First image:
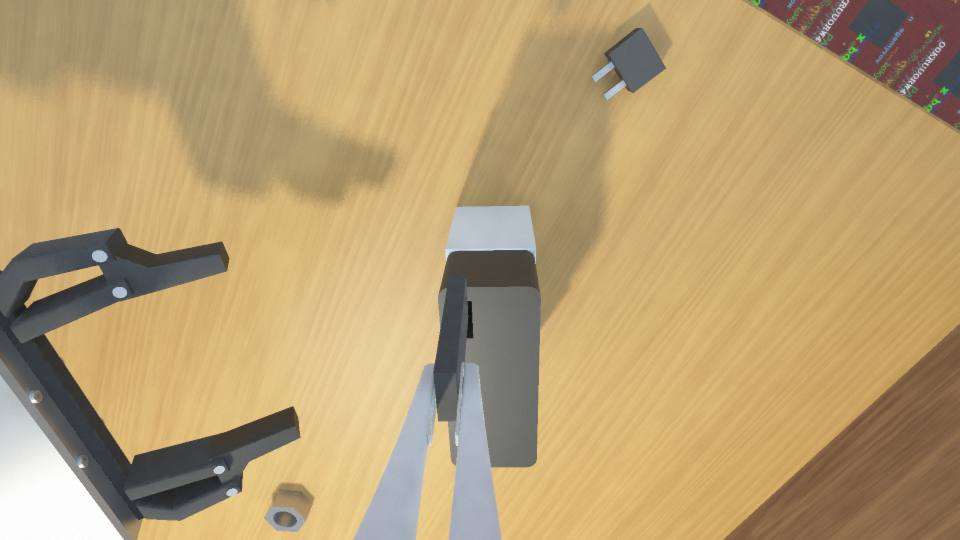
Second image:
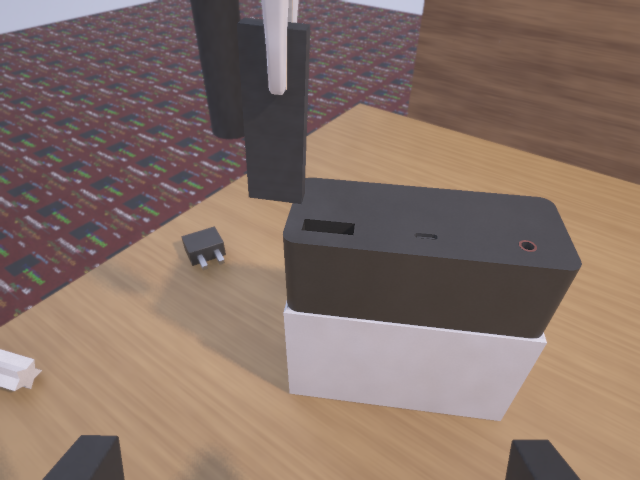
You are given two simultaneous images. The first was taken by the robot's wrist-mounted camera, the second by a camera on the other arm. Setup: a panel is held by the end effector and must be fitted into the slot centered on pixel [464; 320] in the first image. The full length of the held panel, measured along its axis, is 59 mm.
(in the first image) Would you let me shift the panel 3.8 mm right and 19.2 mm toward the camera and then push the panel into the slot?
Not yet. That move goes the wrong way. Tilt the panel's back end 2.3° toward the camera, pivoting on its tip. Shift the panel 3.8 mm right and 19.2 mm away from the camera. Then push it straight in.
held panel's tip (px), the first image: (458, 296)
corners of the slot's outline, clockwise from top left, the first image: (455, 300), (471, 300), (473, 338), (457, 338)
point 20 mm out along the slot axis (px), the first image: (461, 345)
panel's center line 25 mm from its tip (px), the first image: (454, 332)
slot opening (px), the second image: (328, 226)
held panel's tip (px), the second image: (277, 196)
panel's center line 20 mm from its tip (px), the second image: (276, 147)
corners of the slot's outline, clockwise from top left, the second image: (304, 218), (355, 223), (353, 235), (301, 230)
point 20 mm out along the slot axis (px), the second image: (329, 183)
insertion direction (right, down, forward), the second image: [-0.02, 0.75, 0.66]
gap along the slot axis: 12.9 mm
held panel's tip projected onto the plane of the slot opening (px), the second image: (279, 223)
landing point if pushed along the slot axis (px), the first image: (461, 281)
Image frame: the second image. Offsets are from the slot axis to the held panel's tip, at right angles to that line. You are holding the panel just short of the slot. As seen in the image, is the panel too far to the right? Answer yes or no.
No
